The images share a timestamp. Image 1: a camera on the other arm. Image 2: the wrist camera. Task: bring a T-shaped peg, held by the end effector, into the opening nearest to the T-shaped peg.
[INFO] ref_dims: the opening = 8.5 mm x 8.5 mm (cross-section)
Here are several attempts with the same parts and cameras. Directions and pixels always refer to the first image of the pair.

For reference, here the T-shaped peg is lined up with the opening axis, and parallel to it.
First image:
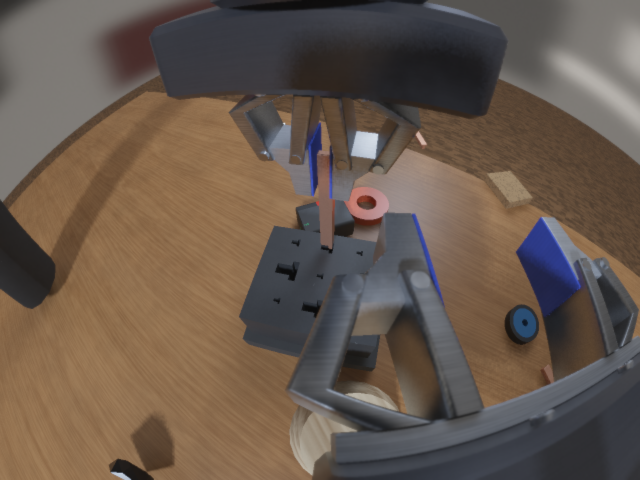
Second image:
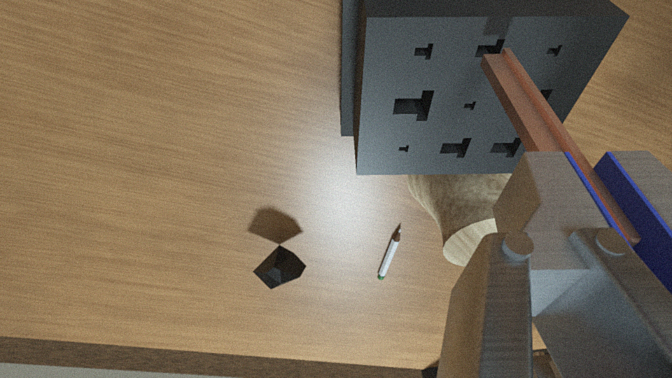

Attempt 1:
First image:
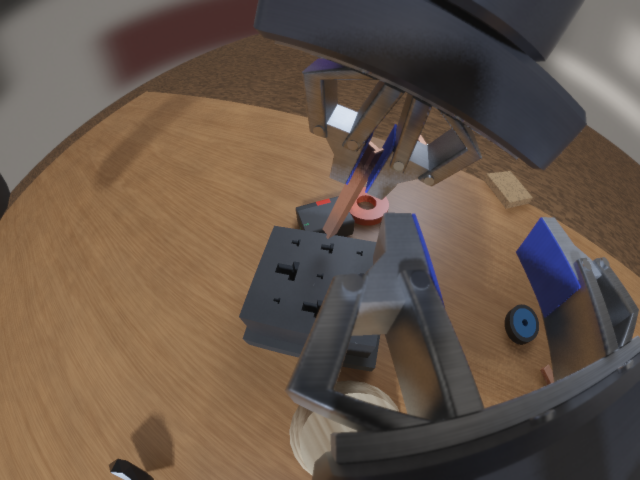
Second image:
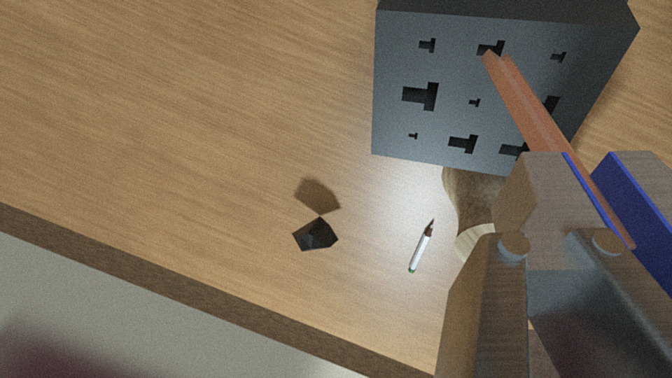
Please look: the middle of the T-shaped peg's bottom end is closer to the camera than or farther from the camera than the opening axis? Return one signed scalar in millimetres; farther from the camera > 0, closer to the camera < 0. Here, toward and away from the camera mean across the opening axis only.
3.7
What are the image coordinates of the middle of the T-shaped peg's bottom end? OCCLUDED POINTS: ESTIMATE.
x=328, y=232
